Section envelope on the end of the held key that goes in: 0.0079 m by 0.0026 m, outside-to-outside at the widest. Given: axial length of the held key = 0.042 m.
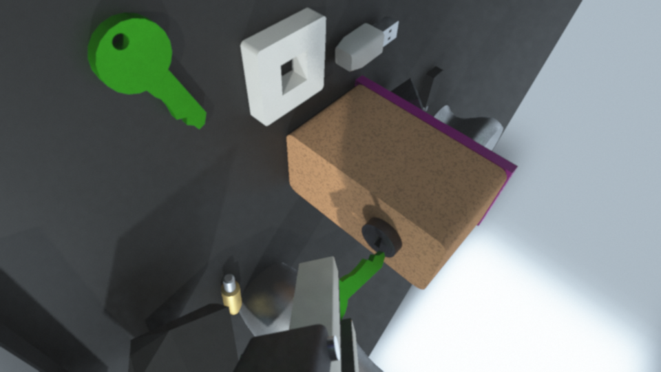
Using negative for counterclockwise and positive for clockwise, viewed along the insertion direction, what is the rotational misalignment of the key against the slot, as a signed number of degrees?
-33°
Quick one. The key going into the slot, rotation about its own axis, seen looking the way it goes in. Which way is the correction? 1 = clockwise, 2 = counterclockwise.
1
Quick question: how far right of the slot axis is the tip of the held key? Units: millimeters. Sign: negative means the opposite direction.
4.6
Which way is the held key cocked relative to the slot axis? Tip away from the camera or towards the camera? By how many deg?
11 degrees away
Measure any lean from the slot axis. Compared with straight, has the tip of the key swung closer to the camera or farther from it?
farther
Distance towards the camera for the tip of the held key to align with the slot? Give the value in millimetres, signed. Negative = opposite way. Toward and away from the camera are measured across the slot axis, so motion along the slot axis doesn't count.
0.5
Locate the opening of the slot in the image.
[377, 241]
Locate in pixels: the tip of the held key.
[382, 254]
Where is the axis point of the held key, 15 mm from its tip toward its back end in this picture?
[358, 275]
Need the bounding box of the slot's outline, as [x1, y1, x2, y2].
[373, 234, 382, 248]
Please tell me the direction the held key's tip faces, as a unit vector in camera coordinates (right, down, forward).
[0.67, -0.43, 0.61]
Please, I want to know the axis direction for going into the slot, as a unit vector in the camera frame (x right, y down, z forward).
[0.67, -0.58, 0.47]
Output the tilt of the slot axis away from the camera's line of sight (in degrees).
63
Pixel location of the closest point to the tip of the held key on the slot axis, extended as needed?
[373, 245]
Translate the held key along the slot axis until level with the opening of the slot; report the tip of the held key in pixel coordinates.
[385, 249]
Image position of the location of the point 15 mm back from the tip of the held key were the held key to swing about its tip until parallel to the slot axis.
[357, 280]
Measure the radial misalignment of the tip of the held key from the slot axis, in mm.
4.6
